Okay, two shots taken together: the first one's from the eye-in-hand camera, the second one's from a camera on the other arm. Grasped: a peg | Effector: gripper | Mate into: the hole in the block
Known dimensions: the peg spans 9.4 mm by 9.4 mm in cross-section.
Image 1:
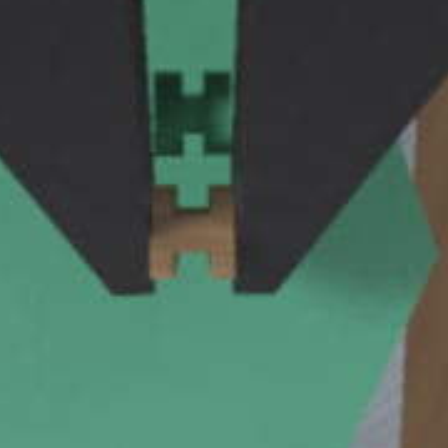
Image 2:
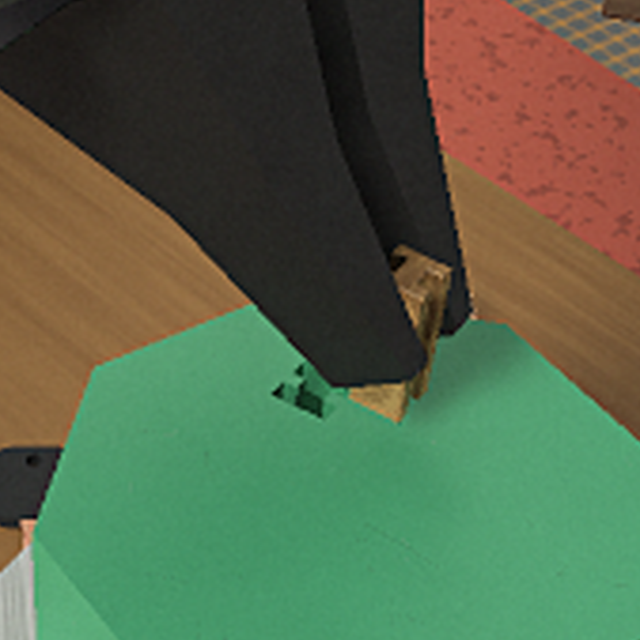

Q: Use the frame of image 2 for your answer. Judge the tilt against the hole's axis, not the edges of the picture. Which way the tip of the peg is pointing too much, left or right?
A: It points too much to the left.

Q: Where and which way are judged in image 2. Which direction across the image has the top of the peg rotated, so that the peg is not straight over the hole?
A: Right

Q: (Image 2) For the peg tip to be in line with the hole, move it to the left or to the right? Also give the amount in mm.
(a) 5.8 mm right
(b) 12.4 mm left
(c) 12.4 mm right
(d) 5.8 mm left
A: b

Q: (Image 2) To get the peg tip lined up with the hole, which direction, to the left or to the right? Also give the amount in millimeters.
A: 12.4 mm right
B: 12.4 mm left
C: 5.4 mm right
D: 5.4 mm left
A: B

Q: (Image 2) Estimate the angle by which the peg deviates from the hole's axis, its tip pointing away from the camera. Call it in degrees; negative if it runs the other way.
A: 1

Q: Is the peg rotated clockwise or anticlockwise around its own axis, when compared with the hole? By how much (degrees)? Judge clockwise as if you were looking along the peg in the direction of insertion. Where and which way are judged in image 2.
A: 0 degrees

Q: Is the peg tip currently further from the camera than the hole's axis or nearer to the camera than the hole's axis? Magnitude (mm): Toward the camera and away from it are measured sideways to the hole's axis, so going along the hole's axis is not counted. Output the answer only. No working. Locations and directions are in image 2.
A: Nearer, 6.5 mm

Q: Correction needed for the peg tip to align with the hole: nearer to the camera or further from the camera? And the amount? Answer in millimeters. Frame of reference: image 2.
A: Further, 6.5 mm
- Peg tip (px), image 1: [193, 221]
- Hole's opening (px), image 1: [192, 113]
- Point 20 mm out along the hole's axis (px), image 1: [192, 95]
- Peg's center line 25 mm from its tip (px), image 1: [193, 232]
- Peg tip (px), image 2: [388, 395]
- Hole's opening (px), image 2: [314, 389]
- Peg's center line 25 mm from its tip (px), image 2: [409, 283]
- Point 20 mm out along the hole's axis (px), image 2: [322, 300]
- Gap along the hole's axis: 6.3 mm
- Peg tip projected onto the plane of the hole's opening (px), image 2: [384, 423]
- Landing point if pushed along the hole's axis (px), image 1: [193, 221]
